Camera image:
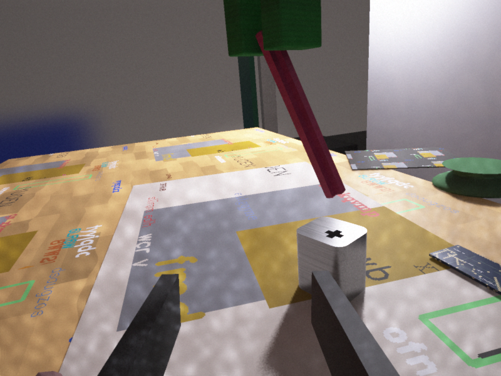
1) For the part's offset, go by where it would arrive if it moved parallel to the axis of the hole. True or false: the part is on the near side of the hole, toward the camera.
True

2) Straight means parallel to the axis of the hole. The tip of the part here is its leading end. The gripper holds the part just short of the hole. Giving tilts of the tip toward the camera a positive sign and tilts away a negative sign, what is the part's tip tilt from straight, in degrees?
+2°

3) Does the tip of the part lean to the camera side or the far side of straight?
It leans to the camera side, by 2°.

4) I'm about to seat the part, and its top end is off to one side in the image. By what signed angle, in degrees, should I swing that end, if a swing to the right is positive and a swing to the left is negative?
22°

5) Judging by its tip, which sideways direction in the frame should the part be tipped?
Left
